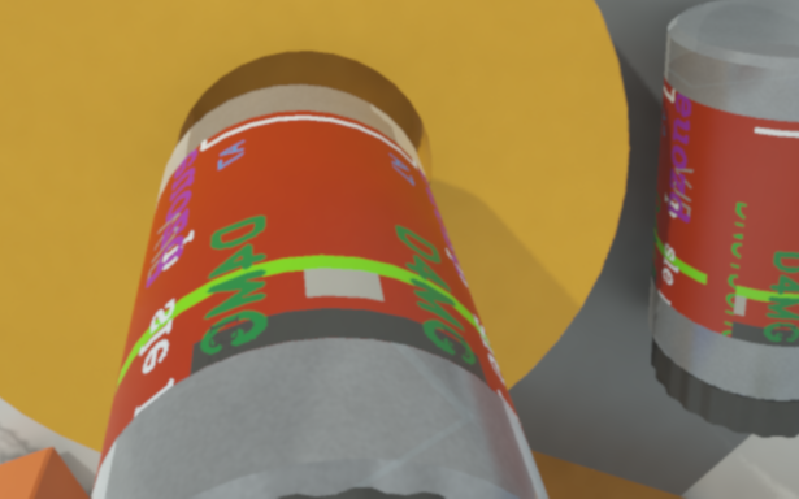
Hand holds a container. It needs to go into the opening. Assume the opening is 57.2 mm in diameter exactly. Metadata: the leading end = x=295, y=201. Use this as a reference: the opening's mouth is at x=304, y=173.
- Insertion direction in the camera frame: [-0.08, -0.38, 0.92]
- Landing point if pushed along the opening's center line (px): x=295, y=170

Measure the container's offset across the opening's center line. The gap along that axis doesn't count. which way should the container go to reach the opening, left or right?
right

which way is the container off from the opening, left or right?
left

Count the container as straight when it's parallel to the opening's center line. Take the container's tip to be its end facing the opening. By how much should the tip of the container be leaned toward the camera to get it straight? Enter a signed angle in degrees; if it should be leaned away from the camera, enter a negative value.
-2°

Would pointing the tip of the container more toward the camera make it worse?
Yes
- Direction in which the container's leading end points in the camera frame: [-0.13, -0.41, 0.90]

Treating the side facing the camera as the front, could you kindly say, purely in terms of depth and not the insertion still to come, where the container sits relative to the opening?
In front of it

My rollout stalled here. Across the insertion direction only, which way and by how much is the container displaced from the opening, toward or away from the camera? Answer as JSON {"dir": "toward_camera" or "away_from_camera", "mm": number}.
{"dir": "toward_camera", "mm": 0.8}
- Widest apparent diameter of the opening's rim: 258 px
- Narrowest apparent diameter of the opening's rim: 229 px
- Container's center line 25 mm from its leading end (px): x=300, y=275
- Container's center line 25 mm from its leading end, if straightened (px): x=293, y=270
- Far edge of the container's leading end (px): x=294, y=300
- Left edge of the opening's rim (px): x=174, y=173

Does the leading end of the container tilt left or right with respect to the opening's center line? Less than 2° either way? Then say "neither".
Left

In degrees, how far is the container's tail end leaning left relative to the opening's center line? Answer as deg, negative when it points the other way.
-3
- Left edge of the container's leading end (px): x=171, y=205
